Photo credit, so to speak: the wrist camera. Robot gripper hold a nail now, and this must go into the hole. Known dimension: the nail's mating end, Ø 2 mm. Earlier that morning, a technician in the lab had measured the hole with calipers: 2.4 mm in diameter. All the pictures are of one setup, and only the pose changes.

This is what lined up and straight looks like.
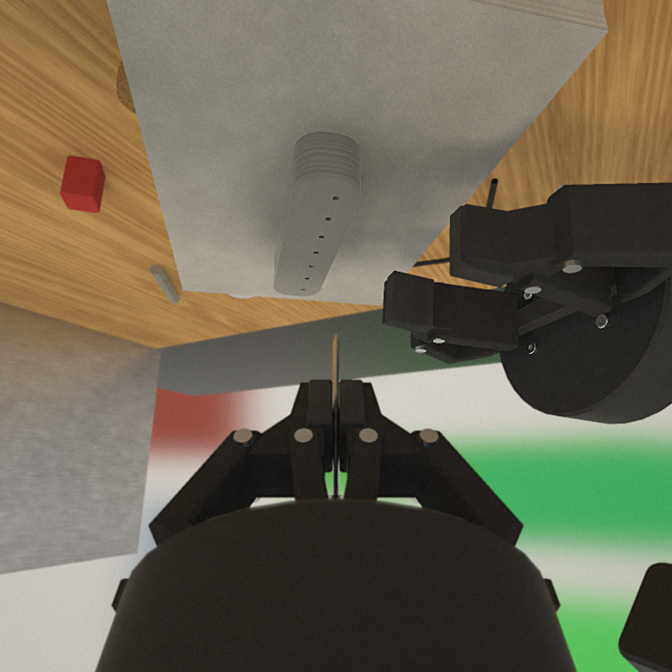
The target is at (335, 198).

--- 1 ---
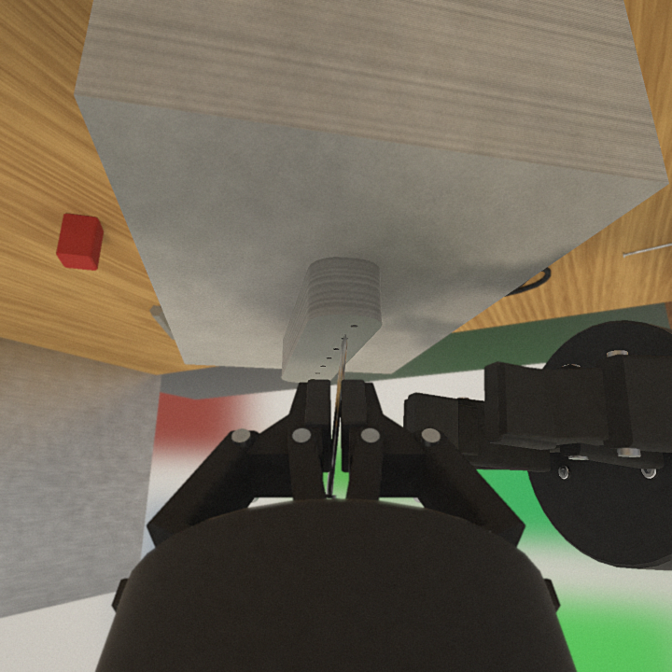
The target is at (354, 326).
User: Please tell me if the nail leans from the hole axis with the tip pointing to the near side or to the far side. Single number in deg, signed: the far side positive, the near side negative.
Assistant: 0
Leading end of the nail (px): (345, 334)
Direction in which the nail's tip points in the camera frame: [0.10, -0.95, 0.29]

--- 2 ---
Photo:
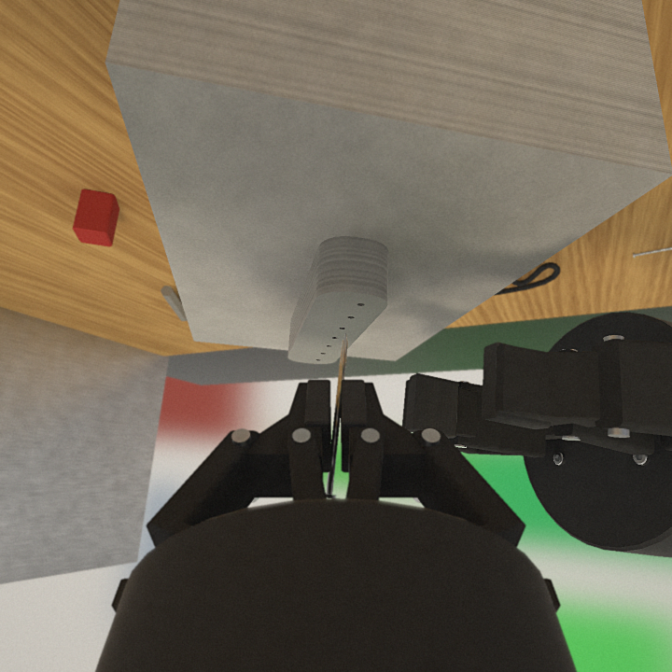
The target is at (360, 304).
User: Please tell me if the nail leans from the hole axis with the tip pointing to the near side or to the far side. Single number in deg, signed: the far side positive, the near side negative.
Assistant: -1
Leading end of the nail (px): (345, 333)
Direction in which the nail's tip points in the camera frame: [0.10, -0.96, 0.27]

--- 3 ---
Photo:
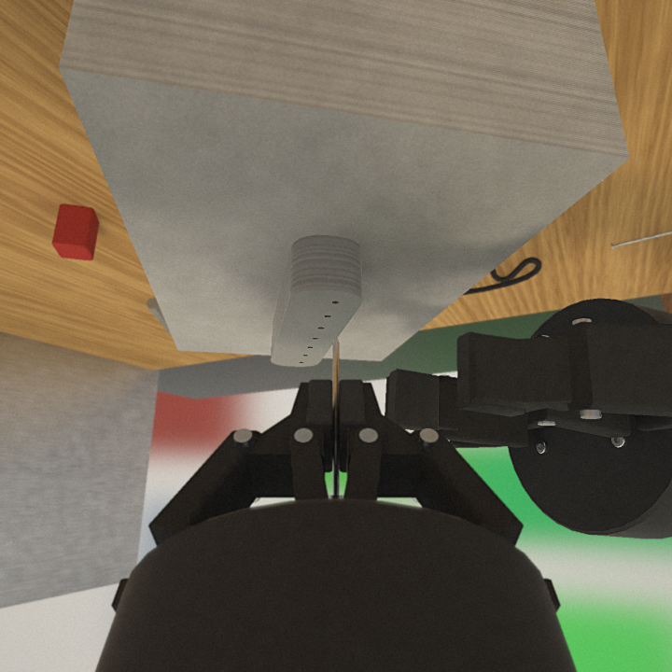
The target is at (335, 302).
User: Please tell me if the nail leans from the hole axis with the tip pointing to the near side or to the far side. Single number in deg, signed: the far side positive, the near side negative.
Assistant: 0
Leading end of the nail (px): (335, 333)
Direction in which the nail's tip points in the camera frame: [0.00, -0.95, 0.30]

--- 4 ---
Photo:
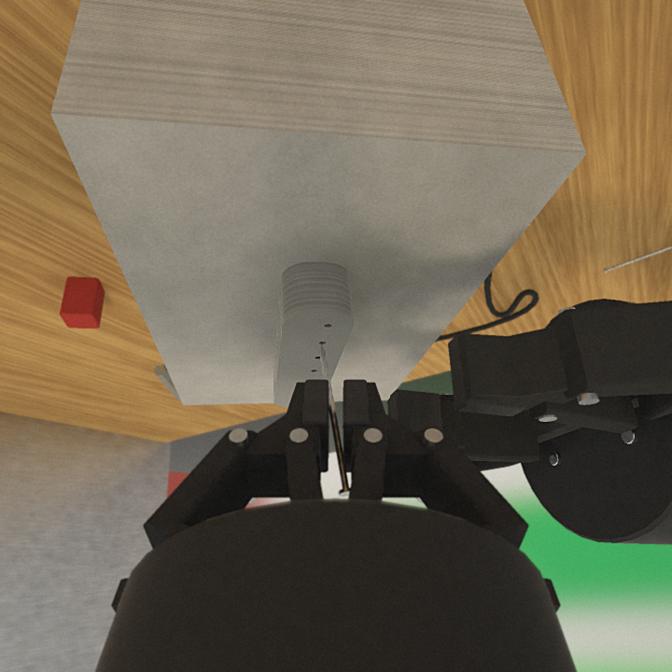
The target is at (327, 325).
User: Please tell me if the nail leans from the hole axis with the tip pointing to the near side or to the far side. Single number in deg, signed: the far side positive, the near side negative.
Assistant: 10
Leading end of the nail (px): (320, 344)
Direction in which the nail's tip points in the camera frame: [-0.16, -0.81, 0.57]

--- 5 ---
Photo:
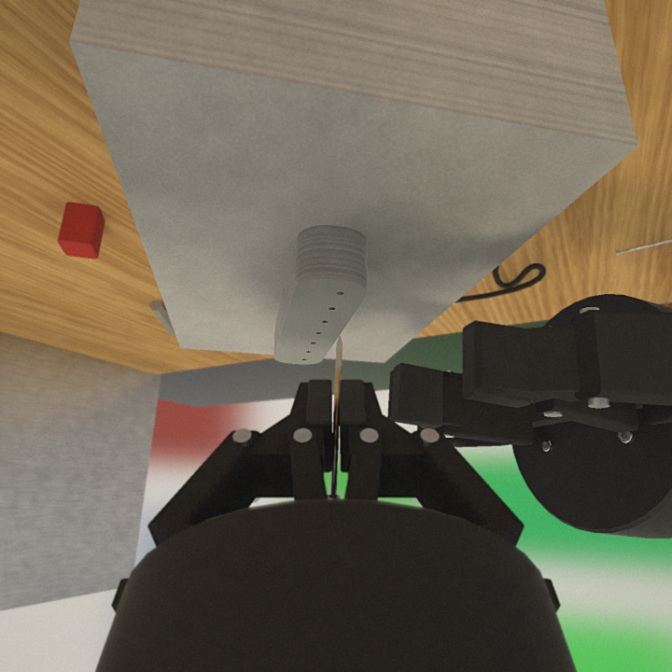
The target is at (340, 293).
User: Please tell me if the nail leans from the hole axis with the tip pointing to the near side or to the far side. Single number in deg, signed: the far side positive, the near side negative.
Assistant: 2
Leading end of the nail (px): (339, 335)
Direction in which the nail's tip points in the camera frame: [0.04, -0.93, 0.36]

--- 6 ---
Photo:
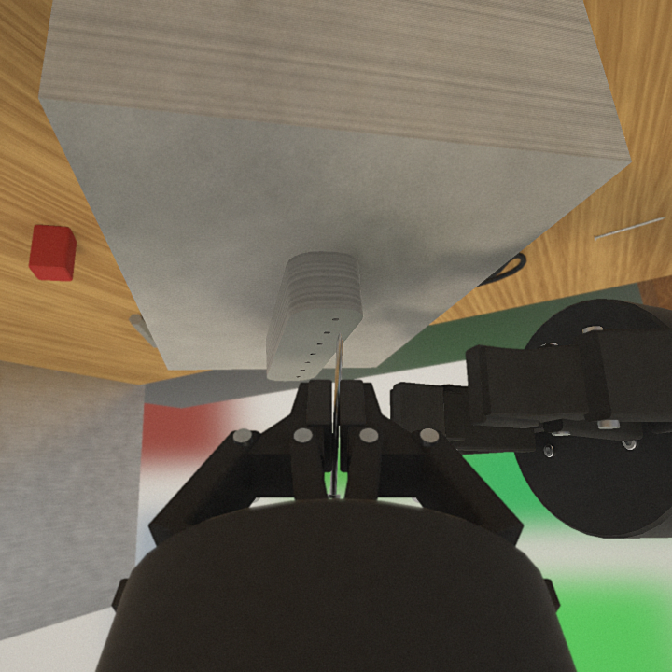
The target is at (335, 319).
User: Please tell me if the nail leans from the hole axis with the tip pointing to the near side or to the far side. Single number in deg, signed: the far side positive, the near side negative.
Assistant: -4
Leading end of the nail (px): (340, 332)
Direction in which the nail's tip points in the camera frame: [0.04, -0.97, 0.23]

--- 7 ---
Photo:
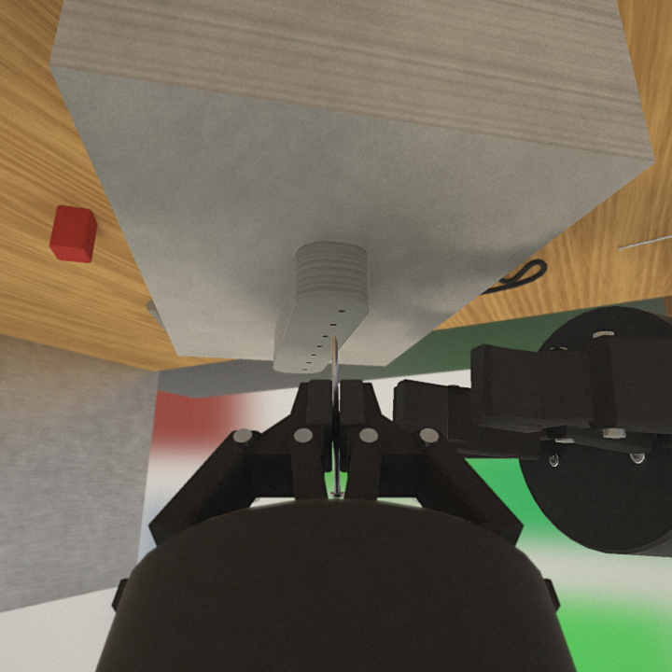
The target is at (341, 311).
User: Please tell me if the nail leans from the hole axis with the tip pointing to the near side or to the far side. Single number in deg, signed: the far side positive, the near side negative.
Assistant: -10
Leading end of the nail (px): (334, 330)
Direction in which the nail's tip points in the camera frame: [-0.02, -0.99, 0.13]
